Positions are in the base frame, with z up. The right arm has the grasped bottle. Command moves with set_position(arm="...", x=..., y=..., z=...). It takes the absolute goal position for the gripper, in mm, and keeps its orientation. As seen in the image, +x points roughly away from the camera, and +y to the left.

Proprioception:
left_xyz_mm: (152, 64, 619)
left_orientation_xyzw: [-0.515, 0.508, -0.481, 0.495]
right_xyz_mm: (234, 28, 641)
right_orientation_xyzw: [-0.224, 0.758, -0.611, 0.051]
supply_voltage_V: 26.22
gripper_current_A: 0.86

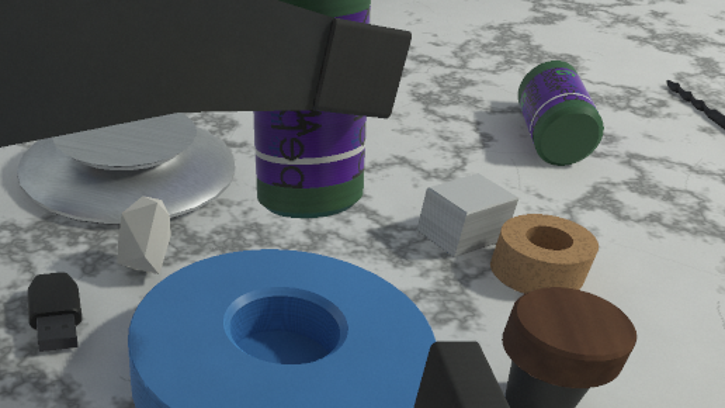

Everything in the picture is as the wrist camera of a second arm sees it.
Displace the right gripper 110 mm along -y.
set_position(arm="right", x=234, y=-82, z=641)
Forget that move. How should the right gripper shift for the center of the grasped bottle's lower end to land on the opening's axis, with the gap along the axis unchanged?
set_position(arm="right", x=239, y=30, z=641)
